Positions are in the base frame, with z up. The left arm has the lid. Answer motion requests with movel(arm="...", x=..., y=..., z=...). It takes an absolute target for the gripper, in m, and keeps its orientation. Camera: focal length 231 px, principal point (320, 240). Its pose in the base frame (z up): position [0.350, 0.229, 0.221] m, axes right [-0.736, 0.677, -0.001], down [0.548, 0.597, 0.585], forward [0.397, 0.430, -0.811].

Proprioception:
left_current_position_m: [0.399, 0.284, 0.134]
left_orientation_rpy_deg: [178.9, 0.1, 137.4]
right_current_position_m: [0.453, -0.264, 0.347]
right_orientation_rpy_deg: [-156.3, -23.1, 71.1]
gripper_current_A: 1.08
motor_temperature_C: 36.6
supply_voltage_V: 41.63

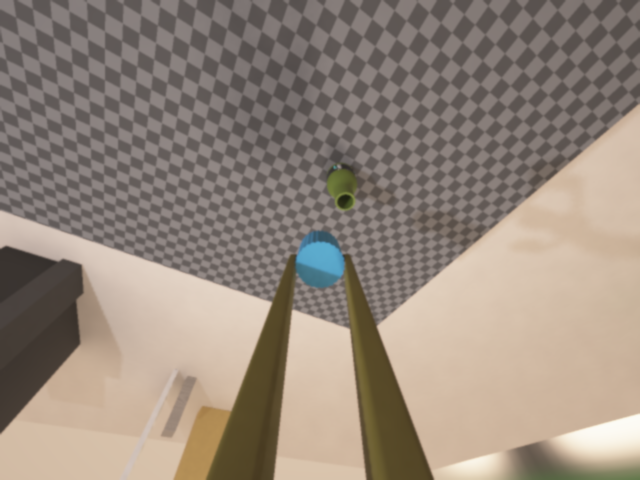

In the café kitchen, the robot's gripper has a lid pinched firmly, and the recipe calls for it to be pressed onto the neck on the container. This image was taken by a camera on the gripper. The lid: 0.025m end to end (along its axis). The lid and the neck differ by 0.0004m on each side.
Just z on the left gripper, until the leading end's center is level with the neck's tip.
movel(arm="left", x=0.399, y=0.284, z=0.070)

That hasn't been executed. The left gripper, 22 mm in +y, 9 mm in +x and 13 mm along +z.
movel(arm="left", x=0.408, y=0.306, z=0.147)
